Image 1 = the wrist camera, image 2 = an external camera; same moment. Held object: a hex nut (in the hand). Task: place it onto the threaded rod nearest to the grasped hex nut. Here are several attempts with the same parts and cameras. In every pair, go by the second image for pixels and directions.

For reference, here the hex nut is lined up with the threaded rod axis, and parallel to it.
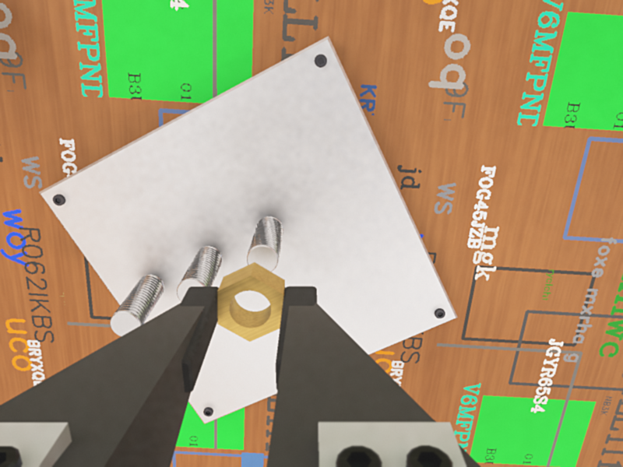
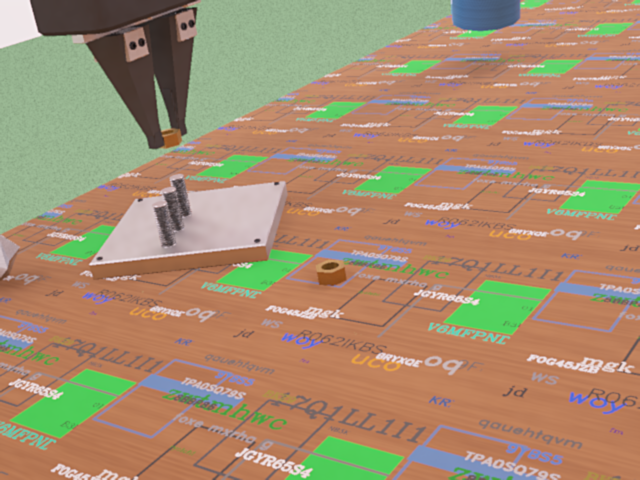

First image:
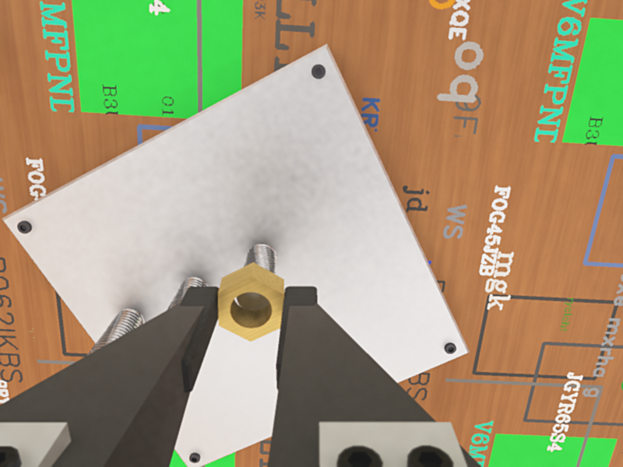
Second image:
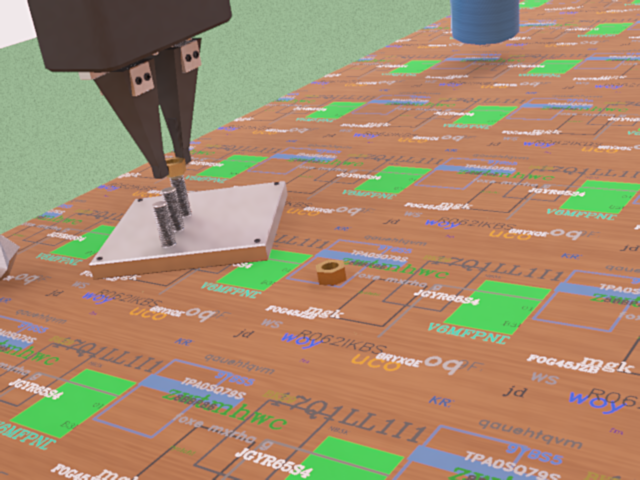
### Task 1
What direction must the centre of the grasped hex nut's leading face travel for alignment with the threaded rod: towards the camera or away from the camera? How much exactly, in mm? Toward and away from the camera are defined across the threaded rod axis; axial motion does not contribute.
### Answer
Towards, 1.5 mm
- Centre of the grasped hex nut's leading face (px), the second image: (173, 173)
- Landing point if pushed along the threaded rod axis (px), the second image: (174, 176)
